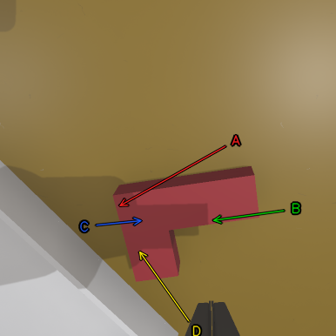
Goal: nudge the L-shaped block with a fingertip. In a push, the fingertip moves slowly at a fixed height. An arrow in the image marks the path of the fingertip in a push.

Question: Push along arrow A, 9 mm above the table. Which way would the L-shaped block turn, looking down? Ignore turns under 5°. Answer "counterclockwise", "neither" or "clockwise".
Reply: counterclockwise
